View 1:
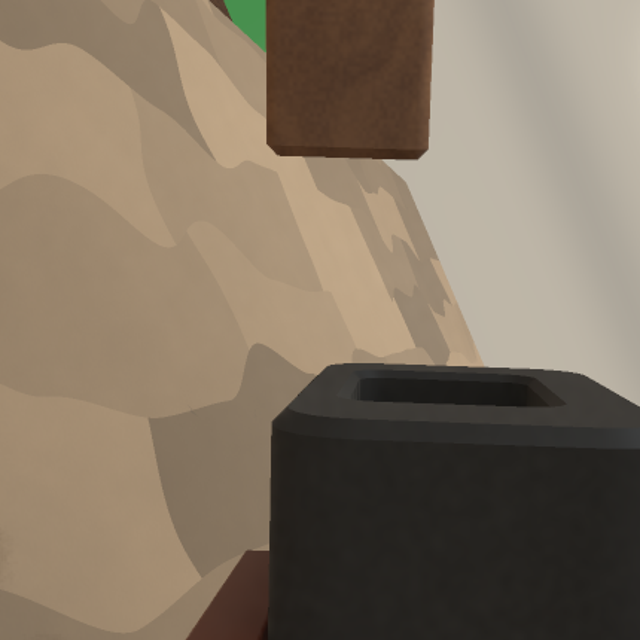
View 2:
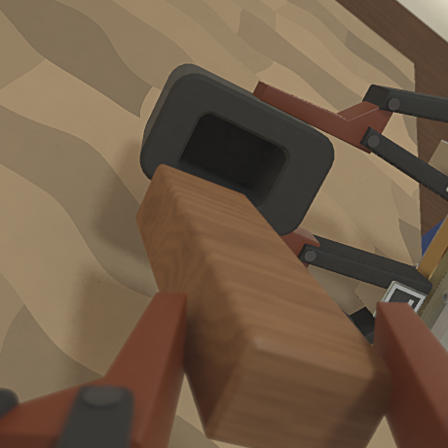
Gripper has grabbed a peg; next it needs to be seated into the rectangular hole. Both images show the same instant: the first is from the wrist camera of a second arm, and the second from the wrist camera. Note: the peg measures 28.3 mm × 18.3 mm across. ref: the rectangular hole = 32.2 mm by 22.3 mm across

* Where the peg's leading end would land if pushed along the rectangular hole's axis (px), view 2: (187, 183)
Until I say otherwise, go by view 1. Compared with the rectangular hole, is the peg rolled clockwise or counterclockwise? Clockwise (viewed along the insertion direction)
Counterclockwise
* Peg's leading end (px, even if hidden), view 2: (191, 207)
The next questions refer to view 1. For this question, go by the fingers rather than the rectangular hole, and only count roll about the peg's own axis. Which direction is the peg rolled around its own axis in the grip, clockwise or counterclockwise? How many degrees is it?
Clockwise, 24 degrees
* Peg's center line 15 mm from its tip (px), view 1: (352, 24)
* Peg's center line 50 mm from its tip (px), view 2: (236, 285)
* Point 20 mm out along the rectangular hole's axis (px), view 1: (454, 214)
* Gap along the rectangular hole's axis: 27.9 mm
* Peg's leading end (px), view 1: (350, 152)
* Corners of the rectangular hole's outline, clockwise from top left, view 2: (203, 110), (291, 152), (260, 211), (173, 171)
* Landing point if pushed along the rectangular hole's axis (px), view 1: (344, 373)
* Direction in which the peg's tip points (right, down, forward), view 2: [-0.24, -0.32, 0.92]
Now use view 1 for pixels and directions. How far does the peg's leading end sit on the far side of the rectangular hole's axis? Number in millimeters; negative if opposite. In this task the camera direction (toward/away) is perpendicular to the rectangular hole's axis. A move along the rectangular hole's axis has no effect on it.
10.6
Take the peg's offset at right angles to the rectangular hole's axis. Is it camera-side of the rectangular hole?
No.
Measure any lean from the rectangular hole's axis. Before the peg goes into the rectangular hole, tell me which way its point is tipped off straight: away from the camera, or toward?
Away
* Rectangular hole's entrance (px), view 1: (447, 385)
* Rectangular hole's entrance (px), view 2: (232, 162)
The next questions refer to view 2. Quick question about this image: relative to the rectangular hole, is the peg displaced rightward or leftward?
It's displaced leftward.
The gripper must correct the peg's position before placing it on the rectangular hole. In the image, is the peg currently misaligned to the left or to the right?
To the left
